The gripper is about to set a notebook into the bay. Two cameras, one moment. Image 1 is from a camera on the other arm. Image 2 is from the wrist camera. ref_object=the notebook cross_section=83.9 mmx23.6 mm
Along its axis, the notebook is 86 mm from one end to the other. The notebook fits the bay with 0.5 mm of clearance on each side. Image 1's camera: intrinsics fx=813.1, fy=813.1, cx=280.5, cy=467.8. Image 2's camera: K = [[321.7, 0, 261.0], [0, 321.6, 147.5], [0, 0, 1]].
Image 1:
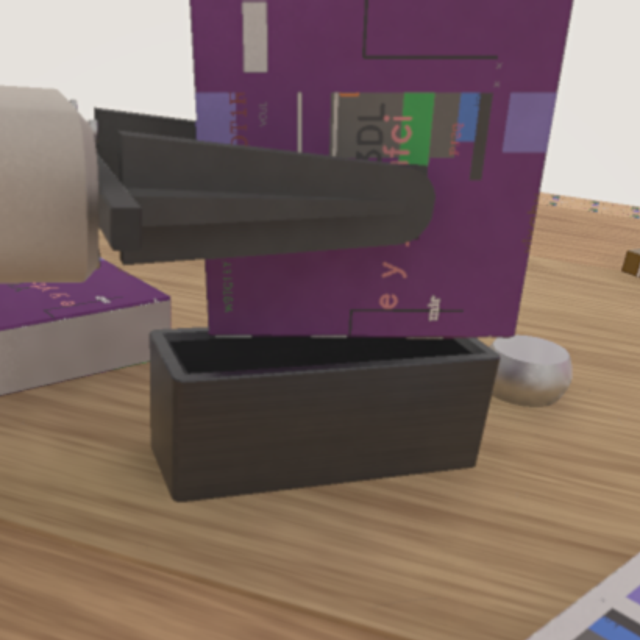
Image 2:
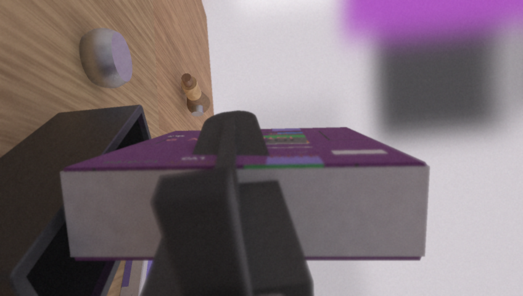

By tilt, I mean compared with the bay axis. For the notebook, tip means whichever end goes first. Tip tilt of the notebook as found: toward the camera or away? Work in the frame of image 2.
As found, the tip is tilted 3° away from the camera.
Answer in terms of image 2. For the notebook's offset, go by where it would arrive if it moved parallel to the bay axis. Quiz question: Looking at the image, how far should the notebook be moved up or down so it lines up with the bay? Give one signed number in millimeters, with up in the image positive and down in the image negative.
-8.0 mm
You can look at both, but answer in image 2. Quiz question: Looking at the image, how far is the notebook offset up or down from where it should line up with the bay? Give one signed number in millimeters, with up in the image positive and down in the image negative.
+8.0 mm
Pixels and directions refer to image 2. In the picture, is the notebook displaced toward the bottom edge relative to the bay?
No
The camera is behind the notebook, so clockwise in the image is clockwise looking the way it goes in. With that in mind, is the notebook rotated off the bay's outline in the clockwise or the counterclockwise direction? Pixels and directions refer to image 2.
It's rotated off in the clockwise direction.
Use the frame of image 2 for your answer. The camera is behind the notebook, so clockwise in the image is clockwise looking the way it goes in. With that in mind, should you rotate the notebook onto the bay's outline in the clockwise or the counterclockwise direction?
Rotate it in the counterclockwise direction.
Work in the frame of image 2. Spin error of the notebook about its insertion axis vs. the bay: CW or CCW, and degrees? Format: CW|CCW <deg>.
CW 20
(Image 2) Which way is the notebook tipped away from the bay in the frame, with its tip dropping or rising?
rising
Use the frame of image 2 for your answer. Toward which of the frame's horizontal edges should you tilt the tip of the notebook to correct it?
Toward the bottom edge
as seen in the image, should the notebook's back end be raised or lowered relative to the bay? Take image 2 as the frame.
it should be raised.
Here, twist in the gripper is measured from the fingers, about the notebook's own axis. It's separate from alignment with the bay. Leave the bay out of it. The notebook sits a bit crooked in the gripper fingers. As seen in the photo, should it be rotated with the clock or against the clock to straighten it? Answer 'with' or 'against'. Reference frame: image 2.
against
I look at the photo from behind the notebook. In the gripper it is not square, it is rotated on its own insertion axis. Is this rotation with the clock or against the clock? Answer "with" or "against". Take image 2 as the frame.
with
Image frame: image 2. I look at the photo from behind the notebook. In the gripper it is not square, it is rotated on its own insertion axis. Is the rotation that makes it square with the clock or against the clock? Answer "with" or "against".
against
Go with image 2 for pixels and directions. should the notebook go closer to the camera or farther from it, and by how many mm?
closer to the camera, 7.1 mm
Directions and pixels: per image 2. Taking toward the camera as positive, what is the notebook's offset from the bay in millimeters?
-7.1 mm
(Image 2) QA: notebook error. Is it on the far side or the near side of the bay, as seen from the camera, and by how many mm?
Far side, 7.1 mm
